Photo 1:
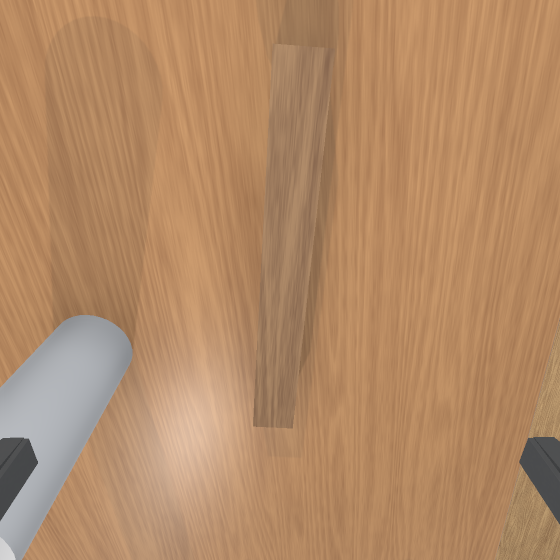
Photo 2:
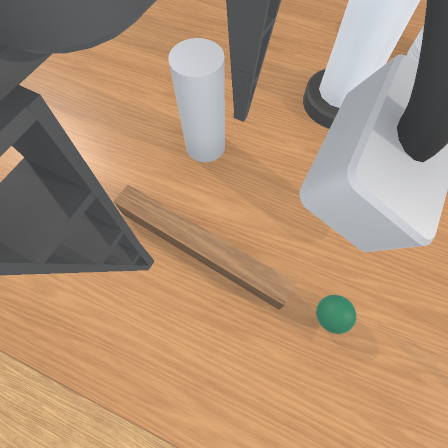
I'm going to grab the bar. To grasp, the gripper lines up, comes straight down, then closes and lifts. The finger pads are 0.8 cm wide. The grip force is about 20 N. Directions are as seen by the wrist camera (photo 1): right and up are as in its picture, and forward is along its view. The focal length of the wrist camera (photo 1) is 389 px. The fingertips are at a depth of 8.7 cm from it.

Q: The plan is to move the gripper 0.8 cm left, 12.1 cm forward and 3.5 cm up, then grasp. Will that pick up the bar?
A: Yes

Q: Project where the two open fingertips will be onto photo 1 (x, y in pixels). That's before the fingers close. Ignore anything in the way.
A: [161, 286] and [365, 285]

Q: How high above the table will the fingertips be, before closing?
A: 1.2 cm

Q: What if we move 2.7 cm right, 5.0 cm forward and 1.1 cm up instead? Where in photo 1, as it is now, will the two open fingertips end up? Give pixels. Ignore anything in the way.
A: [201, 355] and [510, 355]

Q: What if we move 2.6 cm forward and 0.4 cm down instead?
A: [90, 425] and [467, 425]
